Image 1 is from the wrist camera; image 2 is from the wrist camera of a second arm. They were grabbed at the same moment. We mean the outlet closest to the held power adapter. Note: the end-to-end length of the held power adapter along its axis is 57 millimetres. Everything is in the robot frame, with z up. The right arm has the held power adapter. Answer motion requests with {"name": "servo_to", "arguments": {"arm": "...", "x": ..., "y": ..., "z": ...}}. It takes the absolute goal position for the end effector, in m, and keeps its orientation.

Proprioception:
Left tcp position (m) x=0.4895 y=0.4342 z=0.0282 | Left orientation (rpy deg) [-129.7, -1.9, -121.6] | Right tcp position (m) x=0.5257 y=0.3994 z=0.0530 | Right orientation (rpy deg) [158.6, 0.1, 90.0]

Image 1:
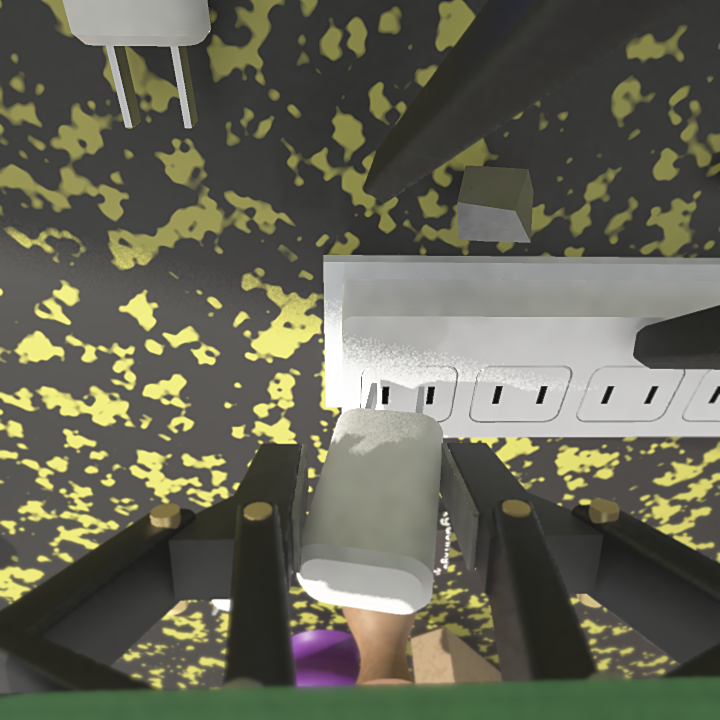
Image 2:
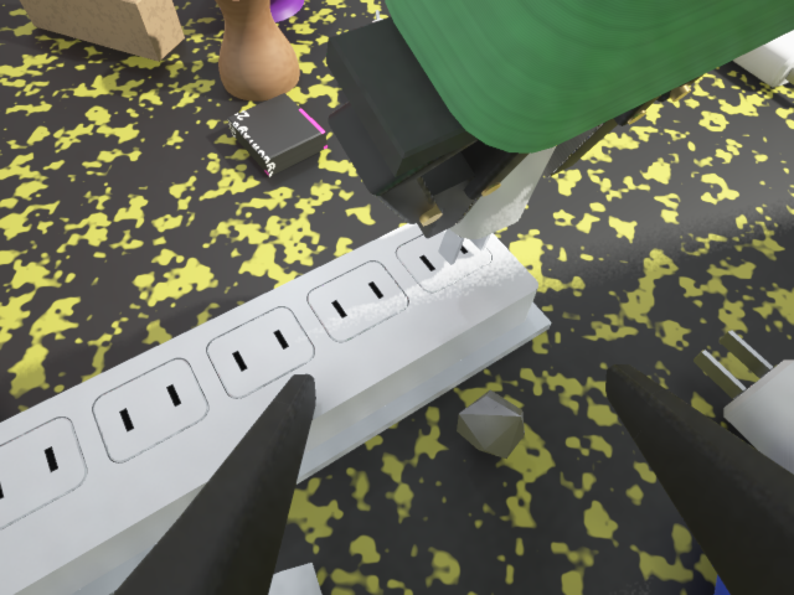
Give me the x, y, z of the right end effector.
x=0.5257 y=0.3994 z=0.0530
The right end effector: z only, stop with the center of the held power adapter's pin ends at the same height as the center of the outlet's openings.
{"name": "servo_to", "arguments": {"arm": "right", "x": 0.5257, "y": 0.3994, "z": 0.0495}}
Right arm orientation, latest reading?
[158.6, 0.1, 90.0]
